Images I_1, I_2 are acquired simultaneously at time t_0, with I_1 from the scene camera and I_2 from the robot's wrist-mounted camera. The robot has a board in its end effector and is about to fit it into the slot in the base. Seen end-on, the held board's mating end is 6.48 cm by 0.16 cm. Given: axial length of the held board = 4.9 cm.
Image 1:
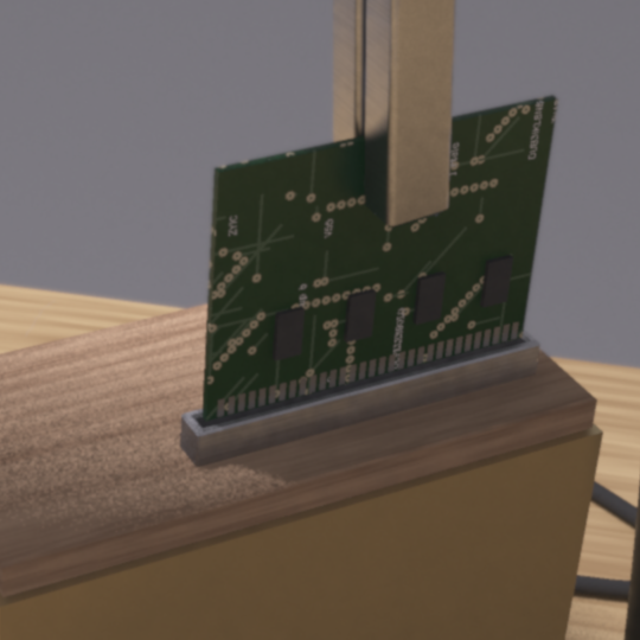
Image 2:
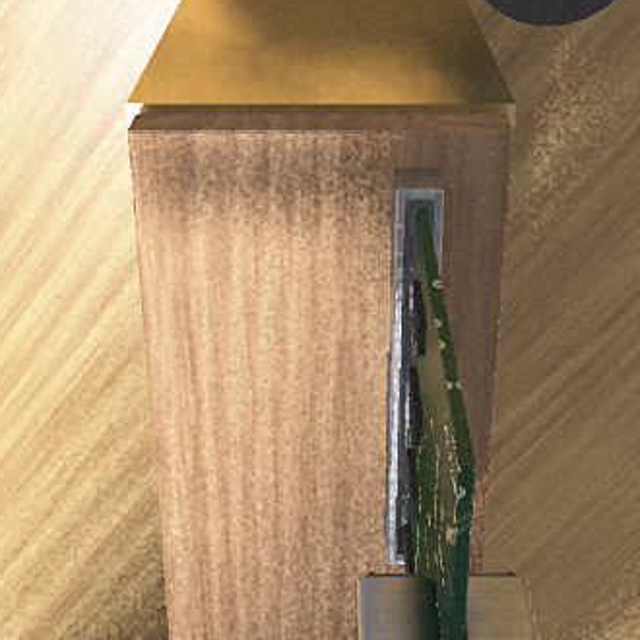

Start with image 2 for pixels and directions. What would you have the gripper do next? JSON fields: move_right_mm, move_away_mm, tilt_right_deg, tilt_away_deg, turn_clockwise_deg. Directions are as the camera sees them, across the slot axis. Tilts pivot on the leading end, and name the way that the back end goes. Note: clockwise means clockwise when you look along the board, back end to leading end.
{"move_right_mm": -0.1, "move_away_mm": 0.1, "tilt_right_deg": 0, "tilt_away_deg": 0, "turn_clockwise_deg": 0}
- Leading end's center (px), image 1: (367, 376)
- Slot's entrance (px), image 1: (366, 376)
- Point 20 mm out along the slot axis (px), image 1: (375, 281)
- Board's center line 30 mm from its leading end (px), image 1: (381, 231)
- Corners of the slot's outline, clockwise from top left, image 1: (195, 416), (517, 331), (527, 339), (203, 426)
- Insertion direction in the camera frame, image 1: [-0.02, 0.84, 0.54]
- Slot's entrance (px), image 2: (413, 394)
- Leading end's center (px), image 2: (413, 394)
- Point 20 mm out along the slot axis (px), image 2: (425, 495)
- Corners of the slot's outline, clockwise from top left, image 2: (409, 202), (430, 202), (416, 557), (397, 557)
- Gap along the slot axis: 0.2 mm
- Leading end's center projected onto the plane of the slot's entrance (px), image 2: (413, 393)
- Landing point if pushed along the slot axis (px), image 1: (366, 377)
